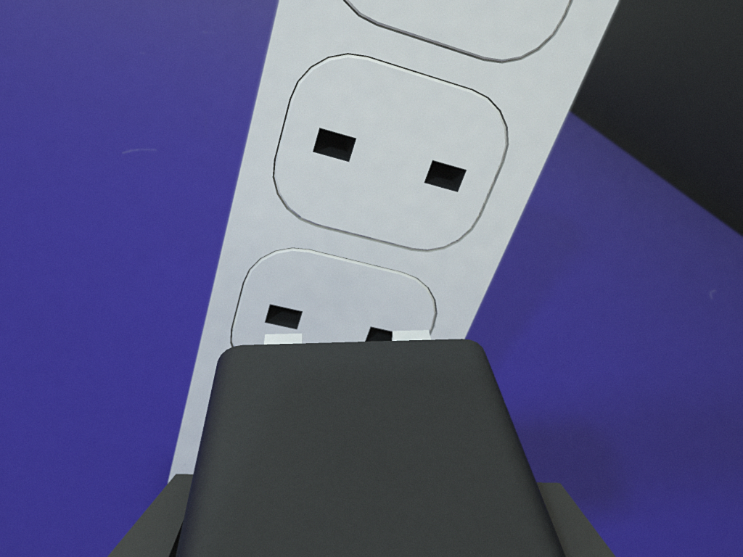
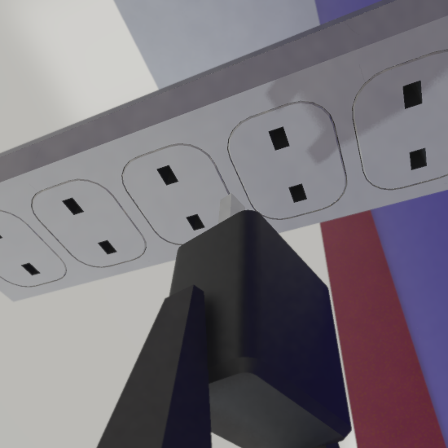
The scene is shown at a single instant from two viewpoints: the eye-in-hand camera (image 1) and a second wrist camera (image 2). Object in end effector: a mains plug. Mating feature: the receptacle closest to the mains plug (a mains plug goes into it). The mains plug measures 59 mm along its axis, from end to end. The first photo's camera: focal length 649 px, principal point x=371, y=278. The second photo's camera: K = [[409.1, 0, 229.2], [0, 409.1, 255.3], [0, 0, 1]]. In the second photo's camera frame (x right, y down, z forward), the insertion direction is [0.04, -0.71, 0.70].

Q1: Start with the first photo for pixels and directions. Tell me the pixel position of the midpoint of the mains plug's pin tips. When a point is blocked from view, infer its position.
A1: x=347, y=340
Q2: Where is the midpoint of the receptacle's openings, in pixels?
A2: x=333, y=328
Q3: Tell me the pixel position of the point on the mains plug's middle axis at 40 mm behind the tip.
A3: x=362, y=527
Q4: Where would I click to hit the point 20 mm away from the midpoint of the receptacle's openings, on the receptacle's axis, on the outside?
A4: x=337, y=387
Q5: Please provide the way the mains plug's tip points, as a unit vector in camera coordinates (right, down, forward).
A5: [-0.08, -0.49, 0.87]
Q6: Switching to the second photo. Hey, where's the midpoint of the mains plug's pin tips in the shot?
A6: x=255, y=226
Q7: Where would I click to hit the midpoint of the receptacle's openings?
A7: x=289, y=167
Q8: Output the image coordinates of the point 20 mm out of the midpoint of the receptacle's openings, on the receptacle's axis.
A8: x=293, y=206
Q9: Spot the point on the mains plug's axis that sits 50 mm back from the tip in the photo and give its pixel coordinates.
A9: x=256, y=382
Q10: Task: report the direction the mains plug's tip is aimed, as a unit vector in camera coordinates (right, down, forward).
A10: [0.04, -0.71, 0.70]
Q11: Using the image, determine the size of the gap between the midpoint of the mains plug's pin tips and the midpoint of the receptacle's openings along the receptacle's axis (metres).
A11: 0.0222 m
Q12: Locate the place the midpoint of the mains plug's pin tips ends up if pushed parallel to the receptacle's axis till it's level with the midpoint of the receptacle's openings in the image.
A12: x=255, y=182
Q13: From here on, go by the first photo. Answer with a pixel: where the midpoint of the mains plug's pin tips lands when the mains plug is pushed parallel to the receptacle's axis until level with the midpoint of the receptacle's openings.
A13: x=342, y=278
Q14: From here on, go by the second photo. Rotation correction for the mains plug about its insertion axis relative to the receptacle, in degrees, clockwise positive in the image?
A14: +16
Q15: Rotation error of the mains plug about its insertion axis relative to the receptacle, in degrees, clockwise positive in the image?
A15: -16
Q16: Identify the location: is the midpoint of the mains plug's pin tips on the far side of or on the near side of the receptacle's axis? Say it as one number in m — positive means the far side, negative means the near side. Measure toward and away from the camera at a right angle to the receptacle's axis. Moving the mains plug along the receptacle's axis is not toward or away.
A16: +0.0048
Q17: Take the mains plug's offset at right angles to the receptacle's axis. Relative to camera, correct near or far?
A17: Near
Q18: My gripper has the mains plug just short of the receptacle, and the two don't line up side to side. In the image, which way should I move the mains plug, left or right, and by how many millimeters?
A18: Right, 11.3 mm
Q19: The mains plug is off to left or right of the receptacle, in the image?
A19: Left
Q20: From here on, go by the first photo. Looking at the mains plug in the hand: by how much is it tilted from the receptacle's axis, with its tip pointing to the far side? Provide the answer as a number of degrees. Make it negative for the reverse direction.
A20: 0
